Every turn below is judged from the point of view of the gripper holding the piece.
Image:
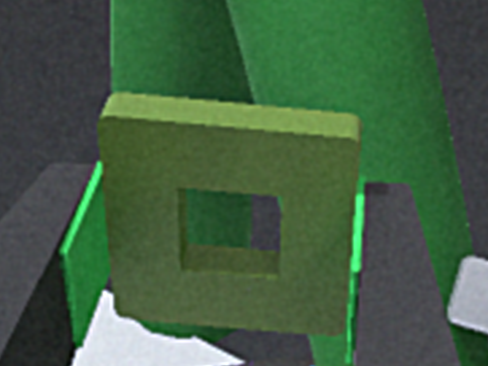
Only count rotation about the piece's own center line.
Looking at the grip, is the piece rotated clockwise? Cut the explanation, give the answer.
yes
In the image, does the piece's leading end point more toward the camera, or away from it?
away
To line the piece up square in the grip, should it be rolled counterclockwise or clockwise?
counterclockwise
